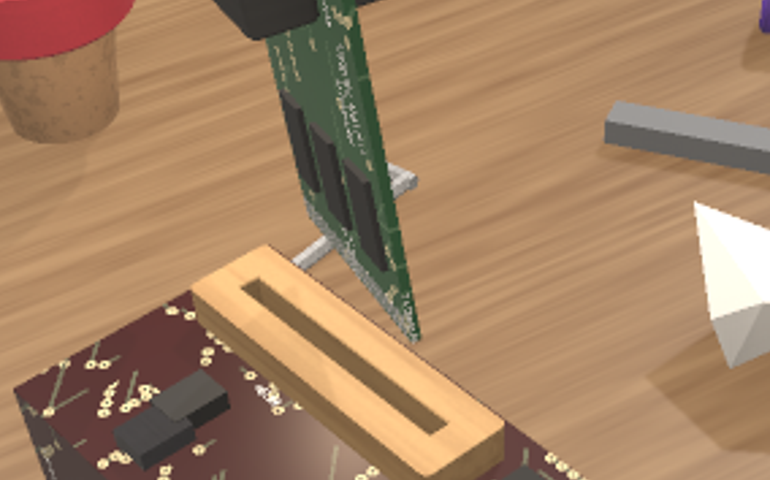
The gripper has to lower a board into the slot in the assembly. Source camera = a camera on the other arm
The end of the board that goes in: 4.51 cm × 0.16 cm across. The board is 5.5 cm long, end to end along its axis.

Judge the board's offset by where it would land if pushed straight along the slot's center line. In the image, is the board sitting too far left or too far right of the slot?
Right
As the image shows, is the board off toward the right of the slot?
Yes
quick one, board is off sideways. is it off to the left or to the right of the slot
to the right
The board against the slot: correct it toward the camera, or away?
toward the camera
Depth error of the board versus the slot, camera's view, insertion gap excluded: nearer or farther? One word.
farther
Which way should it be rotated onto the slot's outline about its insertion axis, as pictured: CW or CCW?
CCW
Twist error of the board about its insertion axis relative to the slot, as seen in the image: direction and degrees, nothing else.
clockwise 17.7°
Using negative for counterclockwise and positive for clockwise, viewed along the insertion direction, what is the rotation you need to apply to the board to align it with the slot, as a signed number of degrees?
-17.7°
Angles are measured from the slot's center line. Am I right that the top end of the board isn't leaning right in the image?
Yes
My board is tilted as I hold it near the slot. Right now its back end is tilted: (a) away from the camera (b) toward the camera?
a
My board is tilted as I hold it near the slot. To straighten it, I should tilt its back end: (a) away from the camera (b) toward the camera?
b
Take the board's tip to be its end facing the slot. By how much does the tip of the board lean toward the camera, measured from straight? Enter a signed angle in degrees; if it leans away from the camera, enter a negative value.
8.7°
